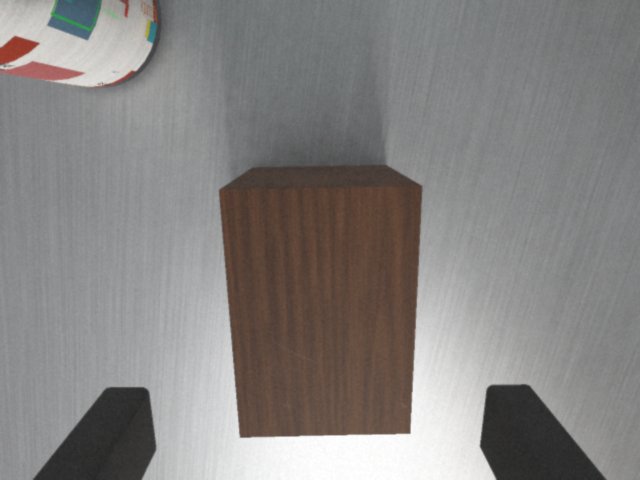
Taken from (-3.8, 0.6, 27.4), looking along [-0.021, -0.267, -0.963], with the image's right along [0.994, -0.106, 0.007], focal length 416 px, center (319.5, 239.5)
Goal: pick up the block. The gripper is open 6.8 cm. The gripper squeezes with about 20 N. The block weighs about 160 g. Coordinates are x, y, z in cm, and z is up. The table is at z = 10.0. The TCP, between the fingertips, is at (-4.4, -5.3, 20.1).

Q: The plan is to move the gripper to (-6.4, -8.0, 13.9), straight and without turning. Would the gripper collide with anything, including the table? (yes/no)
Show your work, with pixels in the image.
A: Path of the gripper's tip: (318, 418) to (271, 371)
Height above the table: 10.1 cm to 3.9 cm
After 4.6 cm, a finger hits the block at (395, 361).
Answer: yes
